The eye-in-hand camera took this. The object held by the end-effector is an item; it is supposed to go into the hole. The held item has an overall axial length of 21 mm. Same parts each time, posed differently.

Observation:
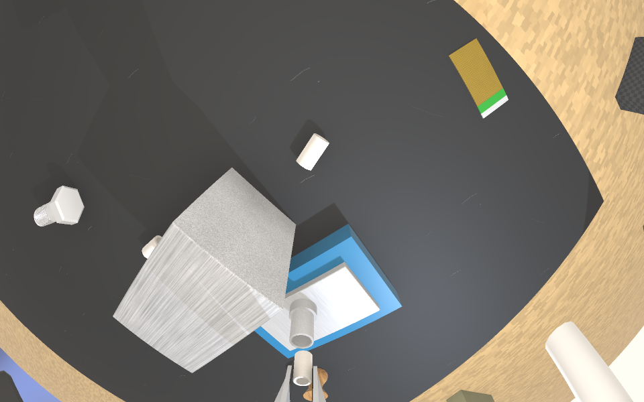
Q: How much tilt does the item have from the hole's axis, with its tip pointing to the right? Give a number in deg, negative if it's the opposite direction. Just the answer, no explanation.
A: 0

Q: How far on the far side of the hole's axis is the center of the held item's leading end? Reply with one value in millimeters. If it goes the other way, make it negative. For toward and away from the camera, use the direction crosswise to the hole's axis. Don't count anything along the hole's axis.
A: 8
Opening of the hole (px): (301, 341)
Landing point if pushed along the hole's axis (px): (303, 348)
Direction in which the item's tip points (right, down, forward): [-0.01, -0.32, 0.95]

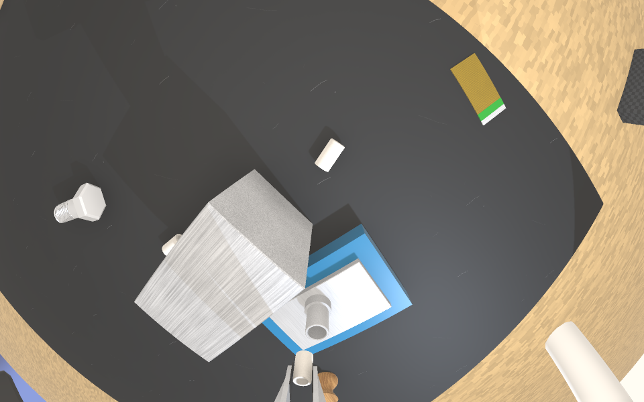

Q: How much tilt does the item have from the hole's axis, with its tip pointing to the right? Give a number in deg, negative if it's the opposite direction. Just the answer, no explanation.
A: 1

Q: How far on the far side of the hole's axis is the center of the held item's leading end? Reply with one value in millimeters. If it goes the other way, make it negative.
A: 8
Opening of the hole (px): (317, 333)
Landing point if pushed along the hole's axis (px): (305, 341)
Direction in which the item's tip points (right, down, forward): [0.03, -0.34, 0.94]

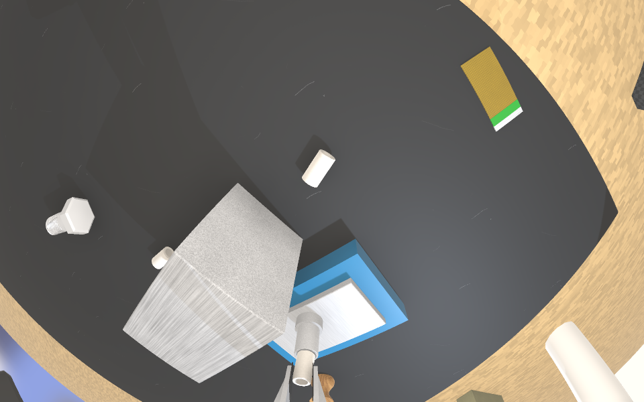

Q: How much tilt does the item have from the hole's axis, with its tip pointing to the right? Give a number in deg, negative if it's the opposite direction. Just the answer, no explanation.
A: 3

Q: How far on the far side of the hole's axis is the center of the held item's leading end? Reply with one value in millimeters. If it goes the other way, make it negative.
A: -4
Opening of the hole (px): (306, 355)
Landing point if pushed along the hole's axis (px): (306, 352)
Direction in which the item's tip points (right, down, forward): [0.10, -0.39, 0.91]

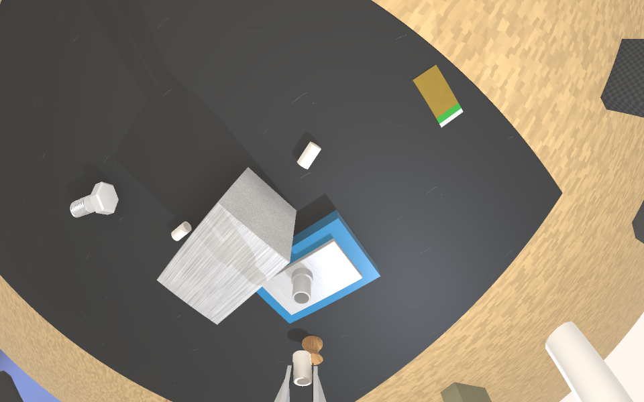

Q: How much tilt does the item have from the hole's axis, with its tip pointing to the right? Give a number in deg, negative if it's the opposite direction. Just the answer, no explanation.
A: -3

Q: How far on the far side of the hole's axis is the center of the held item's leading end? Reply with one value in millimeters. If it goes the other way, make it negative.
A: -8
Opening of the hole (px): (301, 298)
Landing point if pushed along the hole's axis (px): (303, 291)
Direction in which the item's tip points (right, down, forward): [-0.09, -0.36, 0.93]

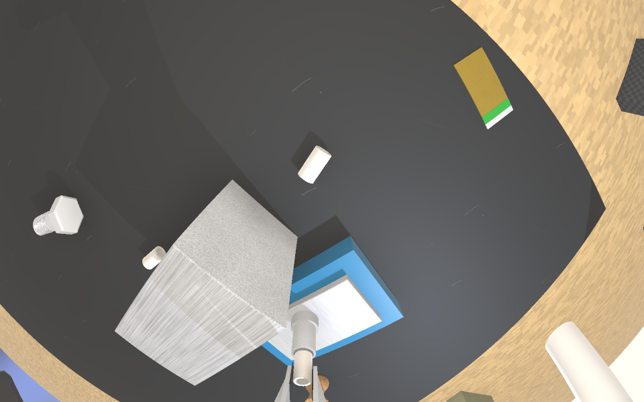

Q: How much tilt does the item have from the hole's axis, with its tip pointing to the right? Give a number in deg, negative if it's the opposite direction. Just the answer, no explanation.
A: 0

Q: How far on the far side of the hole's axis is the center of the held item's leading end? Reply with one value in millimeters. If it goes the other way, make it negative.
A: 0
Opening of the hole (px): (303, 354)
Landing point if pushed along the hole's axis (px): (303, 354)
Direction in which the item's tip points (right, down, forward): [-0.02, -0.36, 0.93]

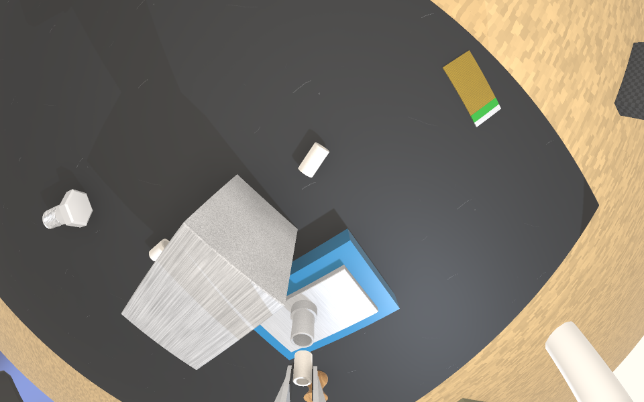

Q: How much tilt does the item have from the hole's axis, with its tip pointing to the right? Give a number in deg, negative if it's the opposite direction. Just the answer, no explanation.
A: -1

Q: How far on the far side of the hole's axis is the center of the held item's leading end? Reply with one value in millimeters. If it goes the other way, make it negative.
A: 2
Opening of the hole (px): (302, 340)
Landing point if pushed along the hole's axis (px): (304, 342)
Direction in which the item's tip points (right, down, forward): [-0.02, -0.36, 0.93]

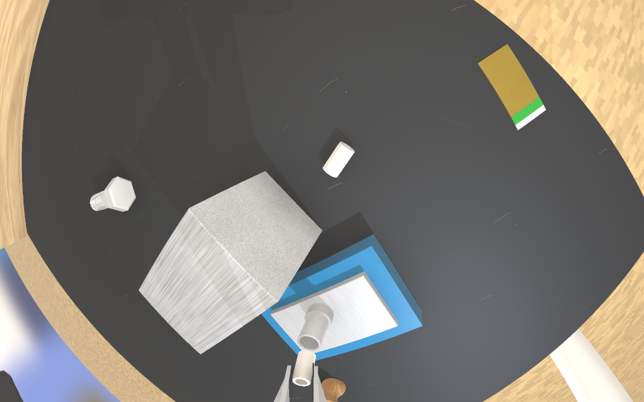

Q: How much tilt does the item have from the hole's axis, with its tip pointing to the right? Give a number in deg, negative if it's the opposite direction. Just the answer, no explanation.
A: -7

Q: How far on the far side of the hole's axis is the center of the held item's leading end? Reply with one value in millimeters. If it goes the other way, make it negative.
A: 4
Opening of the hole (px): (308, 343)
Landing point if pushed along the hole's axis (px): (310, 347)
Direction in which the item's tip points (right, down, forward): [0.14, -0.42, 0.90]
